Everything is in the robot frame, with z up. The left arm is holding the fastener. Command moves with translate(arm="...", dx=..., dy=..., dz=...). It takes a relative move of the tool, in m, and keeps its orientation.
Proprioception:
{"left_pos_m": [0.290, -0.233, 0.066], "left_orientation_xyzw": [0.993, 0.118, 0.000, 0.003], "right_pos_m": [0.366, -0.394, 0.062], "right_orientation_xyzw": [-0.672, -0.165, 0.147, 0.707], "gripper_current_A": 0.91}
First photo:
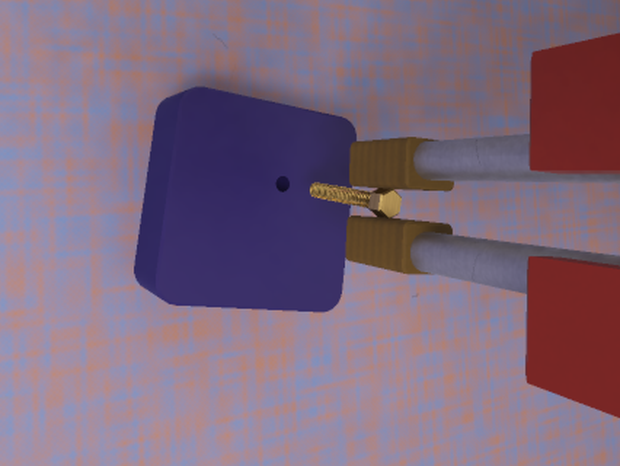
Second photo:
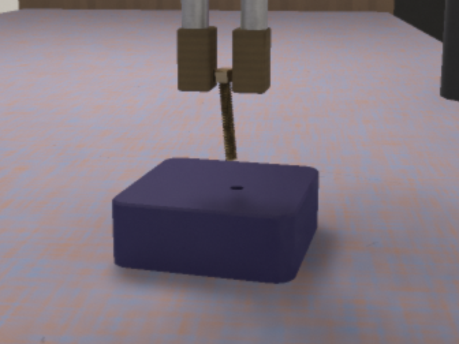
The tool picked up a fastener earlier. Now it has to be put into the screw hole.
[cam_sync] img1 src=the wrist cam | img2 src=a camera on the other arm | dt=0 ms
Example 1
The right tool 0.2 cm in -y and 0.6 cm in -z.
translate(arm="right", dx=0.000, dy=-0.002, dz=-0.006)
